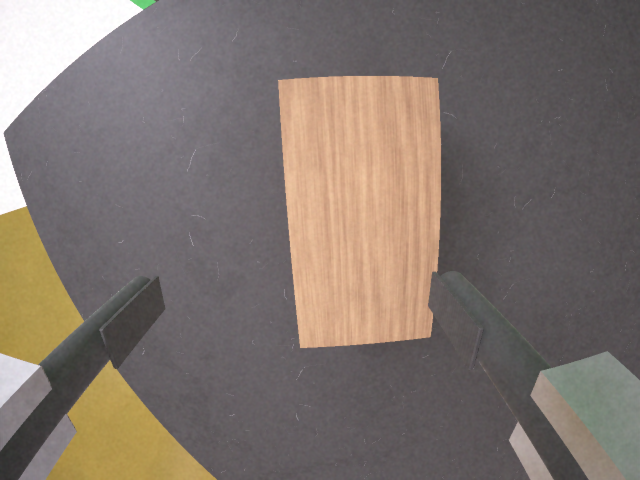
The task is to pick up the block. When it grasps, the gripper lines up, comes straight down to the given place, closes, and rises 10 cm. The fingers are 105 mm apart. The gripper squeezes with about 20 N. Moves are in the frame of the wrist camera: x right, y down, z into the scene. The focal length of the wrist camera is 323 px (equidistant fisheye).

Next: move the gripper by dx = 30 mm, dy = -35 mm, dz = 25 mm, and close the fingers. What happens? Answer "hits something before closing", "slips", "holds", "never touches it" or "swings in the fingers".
holds

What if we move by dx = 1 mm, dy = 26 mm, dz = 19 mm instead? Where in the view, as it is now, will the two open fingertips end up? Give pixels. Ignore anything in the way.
(186, 341) and (415, 339)

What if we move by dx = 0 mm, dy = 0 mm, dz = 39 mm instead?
(197, 281) and (404, 277)

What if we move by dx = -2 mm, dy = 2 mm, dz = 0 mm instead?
(158, 296) and (424, 293)

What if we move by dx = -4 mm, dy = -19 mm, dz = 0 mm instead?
(153, 245) and (421, 240)
